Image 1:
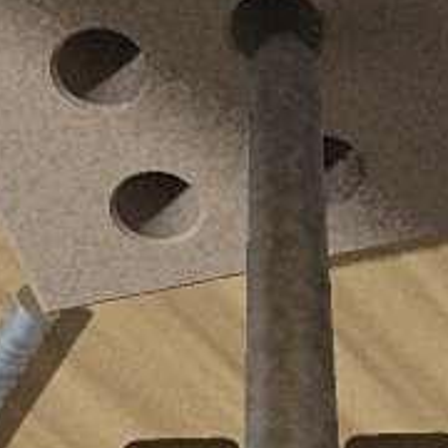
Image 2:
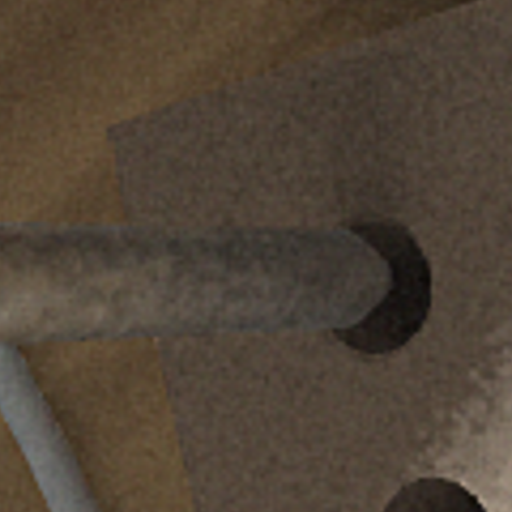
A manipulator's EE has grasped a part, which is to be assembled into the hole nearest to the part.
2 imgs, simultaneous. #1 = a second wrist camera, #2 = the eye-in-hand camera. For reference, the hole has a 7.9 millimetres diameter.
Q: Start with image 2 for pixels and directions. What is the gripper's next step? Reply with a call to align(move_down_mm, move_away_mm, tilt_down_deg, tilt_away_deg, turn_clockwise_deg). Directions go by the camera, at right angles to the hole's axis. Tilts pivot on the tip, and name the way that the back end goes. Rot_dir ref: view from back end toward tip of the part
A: align(0.6, 0.7, 1, 0, 0)
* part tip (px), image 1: (283, 48)
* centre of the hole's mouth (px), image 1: (276, 31)
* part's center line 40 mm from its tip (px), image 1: (290, 385)
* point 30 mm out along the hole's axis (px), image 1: (269, 259)
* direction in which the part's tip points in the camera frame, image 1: [-0.02, -0.61, 0.79]
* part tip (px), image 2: (366, 278)
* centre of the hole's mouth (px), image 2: (369, 288)
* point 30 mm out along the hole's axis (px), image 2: (61, 307)
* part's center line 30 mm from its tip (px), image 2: (53, 282)
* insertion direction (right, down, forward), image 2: [0.40, -0.02, 0.92]
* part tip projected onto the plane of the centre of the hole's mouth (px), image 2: (379, 277)
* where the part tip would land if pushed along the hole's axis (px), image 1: (283, 38)
